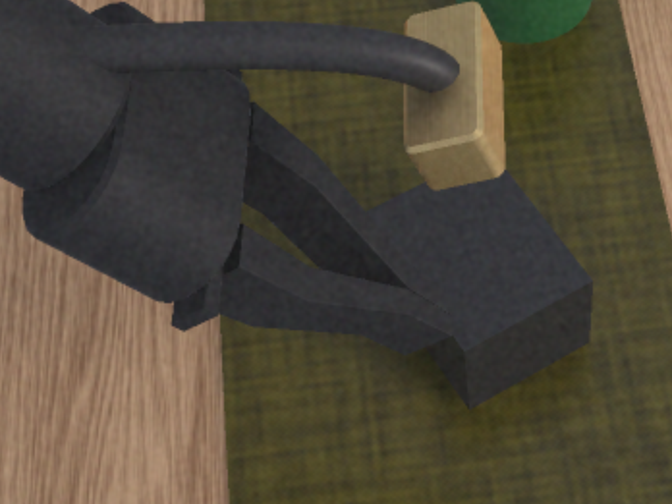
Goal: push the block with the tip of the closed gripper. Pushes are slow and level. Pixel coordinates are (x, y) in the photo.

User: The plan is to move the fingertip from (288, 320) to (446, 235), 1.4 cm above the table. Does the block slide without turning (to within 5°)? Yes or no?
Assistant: No

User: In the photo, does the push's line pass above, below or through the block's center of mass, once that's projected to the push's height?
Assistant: Above it
